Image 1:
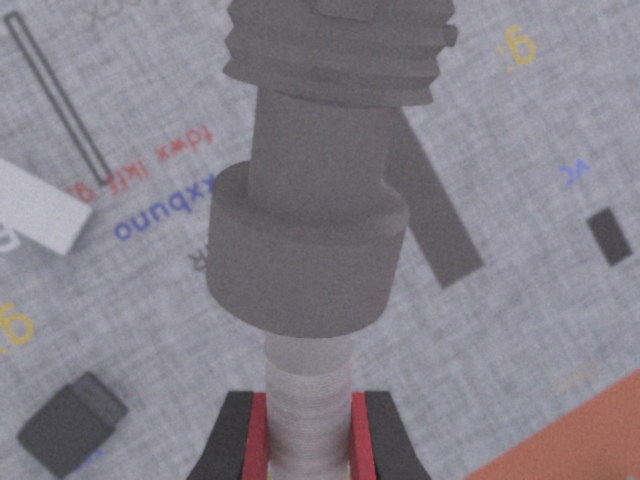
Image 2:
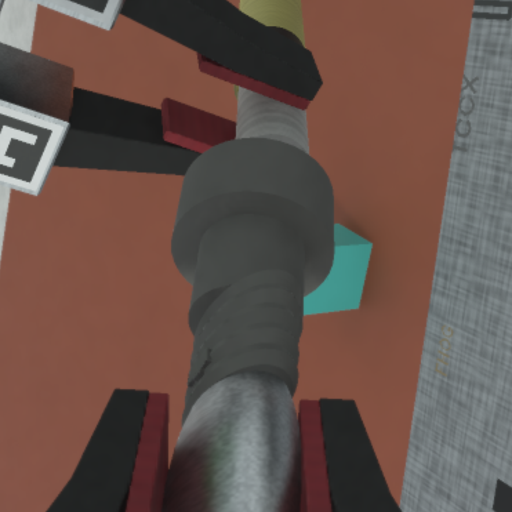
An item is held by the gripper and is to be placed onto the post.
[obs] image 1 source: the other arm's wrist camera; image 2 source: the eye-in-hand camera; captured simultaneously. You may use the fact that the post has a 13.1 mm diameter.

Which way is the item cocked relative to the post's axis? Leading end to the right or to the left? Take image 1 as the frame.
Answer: left
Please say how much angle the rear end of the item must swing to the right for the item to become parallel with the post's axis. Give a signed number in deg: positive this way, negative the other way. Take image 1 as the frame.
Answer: -8
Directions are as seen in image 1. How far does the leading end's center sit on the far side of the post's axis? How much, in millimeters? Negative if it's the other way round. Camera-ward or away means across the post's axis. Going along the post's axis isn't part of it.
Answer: -3.4
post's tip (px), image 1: (308, 344)
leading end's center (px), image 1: (298, 281)
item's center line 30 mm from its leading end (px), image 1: (334, 47)
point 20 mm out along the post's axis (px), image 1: (308, 224)
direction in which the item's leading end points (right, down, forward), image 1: [-0.14, 0.86, 0.49]
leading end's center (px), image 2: (257, 197)
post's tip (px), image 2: (272, 167)
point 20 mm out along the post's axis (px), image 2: (272, 236)
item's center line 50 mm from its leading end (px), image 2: (229, 487)
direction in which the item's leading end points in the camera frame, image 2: [0.09, -0.65, 0.75]
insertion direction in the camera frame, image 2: [0.04, -0.55, 0.84]
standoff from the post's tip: 13.4 mm
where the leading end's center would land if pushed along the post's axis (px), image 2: (258, 153)
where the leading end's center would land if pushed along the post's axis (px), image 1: (298, 360)
